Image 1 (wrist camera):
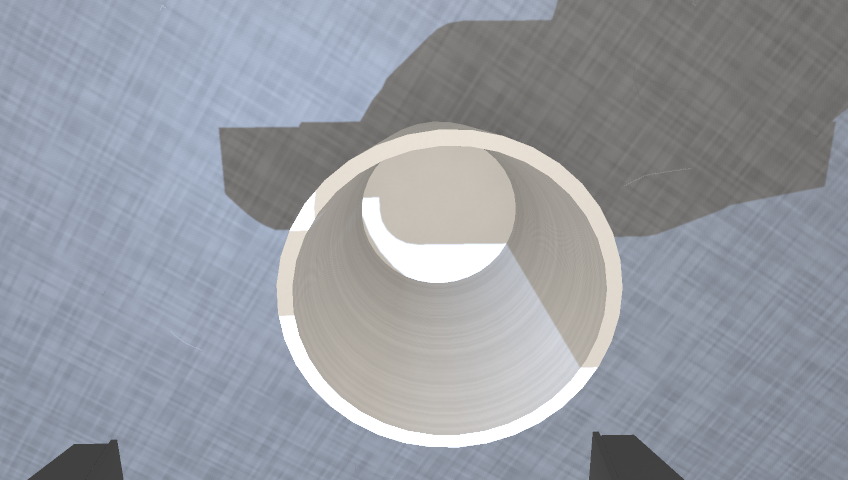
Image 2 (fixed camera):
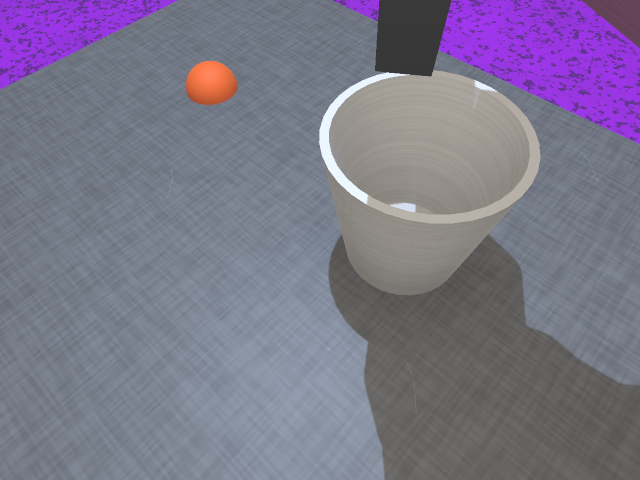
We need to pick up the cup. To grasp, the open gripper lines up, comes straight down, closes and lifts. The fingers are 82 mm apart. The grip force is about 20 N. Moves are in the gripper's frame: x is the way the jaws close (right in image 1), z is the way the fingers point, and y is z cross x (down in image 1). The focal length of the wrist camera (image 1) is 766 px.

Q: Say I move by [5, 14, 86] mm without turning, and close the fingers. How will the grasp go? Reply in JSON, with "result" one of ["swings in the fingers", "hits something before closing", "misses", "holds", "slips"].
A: {"result": "hits something before closing"}

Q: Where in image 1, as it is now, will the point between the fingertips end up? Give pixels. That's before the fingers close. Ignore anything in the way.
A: [394, 326]

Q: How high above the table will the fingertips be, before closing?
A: 29 mm
